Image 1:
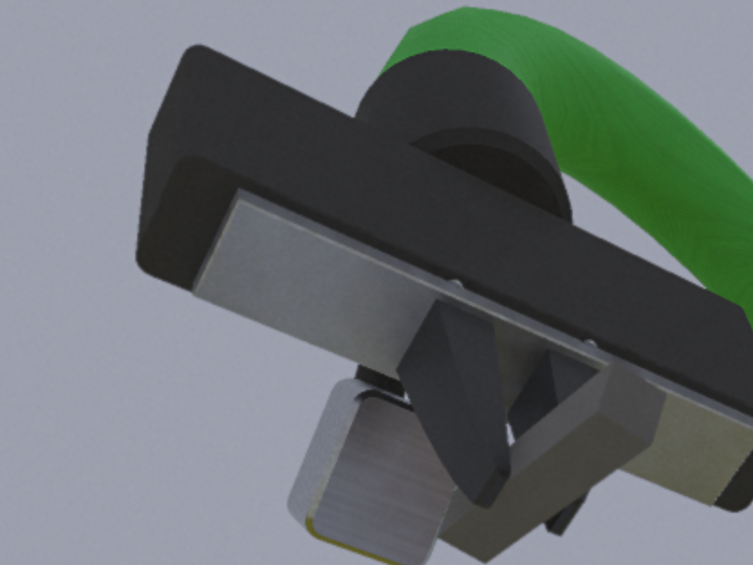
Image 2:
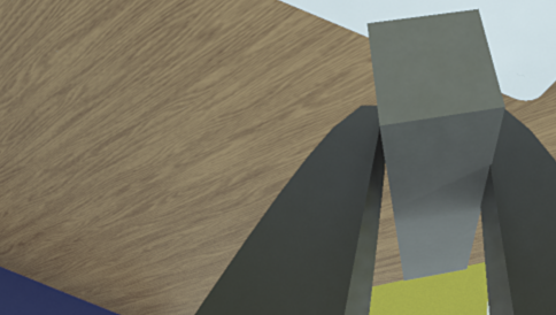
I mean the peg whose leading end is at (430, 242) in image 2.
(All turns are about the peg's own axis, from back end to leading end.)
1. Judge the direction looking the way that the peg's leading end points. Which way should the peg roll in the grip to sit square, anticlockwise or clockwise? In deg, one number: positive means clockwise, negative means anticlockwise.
+10

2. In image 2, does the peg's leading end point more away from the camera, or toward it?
Away

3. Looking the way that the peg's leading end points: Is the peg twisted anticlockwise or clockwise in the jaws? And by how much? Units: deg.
Anticlockwise, 10°
